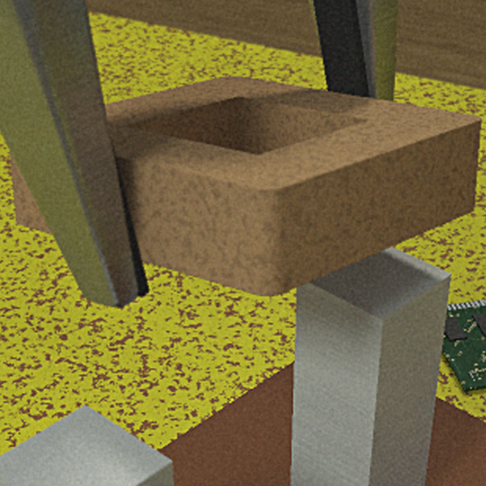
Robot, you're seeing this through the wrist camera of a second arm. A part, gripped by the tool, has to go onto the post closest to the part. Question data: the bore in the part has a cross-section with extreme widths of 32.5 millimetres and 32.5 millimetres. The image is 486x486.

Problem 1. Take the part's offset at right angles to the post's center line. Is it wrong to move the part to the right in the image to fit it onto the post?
No

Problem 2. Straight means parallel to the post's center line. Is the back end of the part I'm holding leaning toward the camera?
No.
